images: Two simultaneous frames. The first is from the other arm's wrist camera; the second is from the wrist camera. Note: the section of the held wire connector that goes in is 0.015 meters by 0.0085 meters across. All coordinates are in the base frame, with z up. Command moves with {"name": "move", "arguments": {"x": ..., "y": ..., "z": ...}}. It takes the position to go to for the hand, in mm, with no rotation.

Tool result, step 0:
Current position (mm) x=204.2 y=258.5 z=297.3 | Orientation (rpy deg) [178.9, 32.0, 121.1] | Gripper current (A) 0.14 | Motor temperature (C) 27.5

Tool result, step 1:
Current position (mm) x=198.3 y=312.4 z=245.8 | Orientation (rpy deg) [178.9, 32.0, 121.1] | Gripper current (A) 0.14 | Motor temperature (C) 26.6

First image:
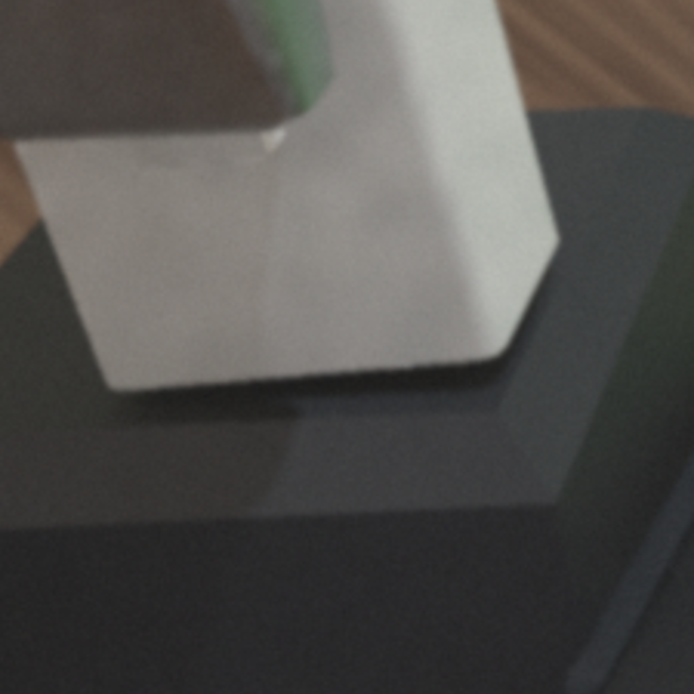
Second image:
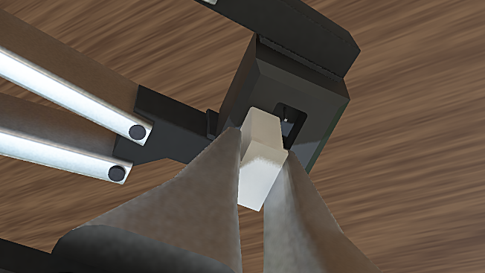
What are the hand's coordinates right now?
x=198.3 y=312.4 z=245.8
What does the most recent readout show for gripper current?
0.14 A
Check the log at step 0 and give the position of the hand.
x=204.2 y=258.5 z=297.3
